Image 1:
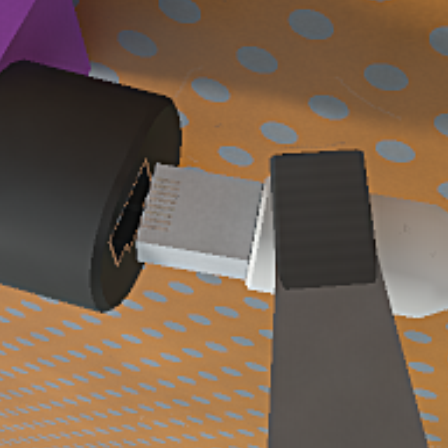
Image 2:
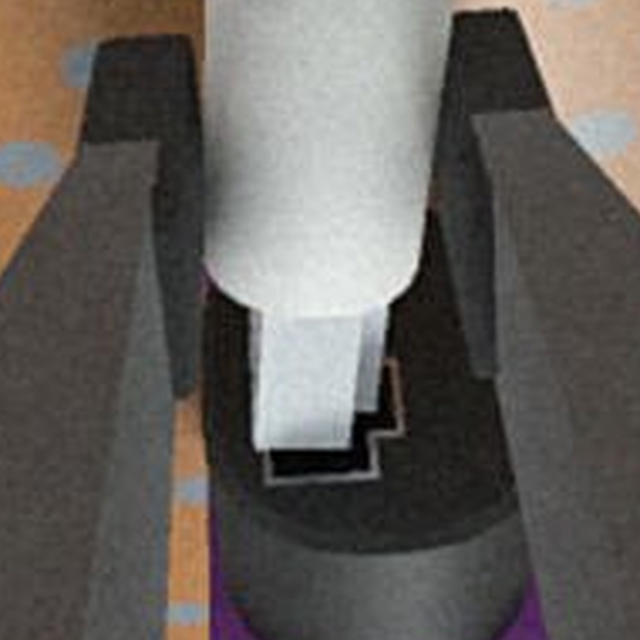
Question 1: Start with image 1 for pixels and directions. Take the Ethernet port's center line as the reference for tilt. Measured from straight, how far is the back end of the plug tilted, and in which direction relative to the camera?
8°, away from the camera
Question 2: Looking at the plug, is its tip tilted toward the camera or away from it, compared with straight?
toward
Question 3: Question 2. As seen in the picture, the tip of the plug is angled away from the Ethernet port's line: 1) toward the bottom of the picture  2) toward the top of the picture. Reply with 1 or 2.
1
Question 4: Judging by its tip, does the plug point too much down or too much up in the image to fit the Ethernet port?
down
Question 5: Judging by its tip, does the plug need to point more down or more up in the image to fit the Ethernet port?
up
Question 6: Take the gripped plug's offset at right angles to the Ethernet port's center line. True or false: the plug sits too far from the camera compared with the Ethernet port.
False
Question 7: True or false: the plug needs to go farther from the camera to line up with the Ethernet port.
True
